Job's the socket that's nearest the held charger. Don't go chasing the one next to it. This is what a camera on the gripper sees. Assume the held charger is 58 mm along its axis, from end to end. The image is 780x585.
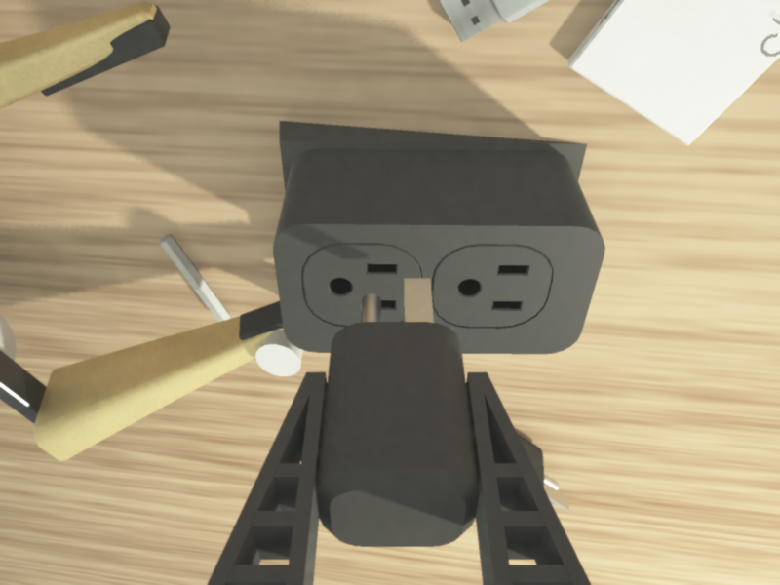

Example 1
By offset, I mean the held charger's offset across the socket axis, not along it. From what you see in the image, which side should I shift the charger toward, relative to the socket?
The left

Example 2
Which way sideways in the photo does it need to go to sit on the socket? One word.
left

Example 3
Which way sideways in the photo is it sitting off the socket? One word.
right

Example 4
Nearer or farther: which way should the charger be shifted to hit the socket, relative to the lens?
Farther

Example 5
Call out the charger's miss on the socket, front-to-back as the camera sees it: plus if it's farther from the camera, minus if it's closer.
-7.6 mm
